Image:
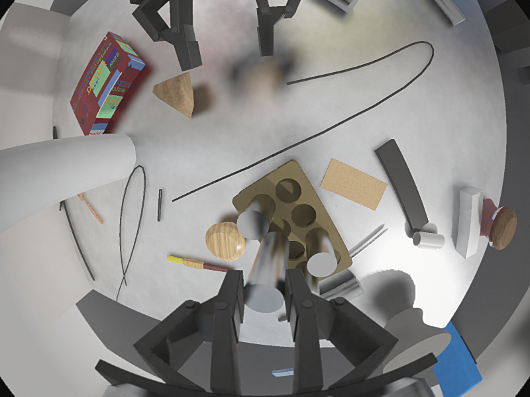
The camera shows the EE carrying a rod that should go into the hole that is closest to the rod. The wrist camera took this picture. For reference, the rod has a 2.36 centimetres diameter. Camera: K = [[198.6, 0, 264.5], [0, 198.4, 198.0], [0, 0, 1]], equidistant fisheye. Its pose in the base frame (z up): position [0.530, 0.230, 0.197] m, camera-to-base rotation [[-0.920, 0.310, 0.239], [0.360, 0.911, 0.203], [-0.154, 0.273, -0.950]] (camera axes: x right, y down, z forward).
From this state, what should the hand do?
It's lined up and straight, so slide it straight in.
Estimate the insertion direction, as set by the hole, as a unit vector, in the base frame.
[0.00, 0.00, -1.00]
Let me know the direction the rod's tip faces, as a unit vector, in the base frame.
[0.00, 0.00, -1.00]
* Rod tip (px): (275, 244)
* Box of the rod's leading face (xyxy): [261, 231, 289, 256]
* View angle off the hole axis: 25 deg
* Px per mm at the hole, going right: 1.0
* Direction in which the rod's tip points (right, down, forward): [0.15, -0.27, 0.95]
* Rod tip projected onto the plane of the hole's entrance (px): (278, 229)
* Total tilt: 0 deg
